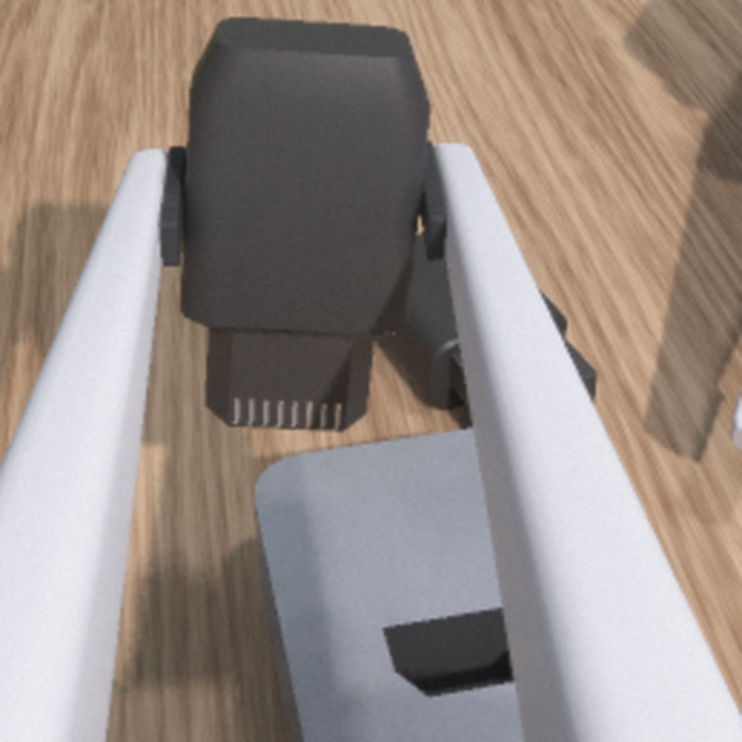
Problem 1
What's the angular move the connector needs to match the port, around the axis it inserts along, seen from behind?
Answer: 10 degrees counterclockwise

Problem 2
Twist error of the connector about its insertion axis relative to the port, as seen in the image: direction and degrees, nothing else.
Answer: clockwise 10°

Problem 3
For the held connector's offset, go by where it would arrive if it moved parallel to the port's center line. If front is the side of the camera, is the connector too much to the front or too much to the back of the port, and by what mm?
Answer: Too much to the back, 10.7 mm.

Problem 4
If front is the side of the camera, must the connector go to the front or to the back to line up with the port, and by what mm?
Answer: To the front, 10.7 mm.

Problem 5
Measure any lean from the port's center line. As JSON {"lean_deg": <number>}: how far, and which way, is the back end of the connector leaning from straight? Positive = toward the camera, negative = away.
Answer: {"lean_deg": -10}

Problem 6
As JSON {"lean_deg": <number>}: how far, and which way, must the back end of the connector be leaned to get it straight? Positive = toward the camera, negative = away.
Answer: {"lean_deg": 10}

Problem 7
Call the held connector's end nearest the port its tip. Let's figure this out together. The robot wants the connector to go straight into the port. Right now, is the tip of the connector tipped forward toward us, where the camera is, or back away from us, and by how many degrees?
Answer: Forward toward us, 10 degrees.

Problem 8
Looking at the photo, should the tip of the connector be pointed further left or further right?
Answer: It should be pointed further right.

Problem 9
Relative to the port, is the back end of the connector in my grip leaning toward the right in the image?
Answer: Yes

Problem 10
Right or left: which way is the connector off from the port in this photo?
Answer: It's off to the left.
